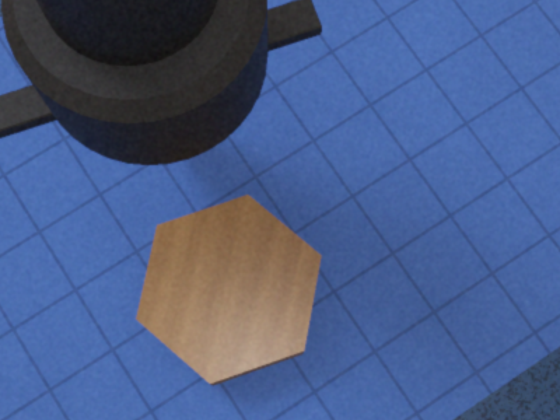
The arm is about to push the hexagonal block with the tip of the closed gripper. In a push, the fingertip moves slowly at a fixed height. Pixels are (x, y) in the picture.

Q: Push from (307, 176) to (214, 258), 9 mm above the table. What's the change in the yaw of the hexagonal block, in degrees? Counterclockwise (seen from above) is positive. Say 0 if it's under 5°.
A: 23
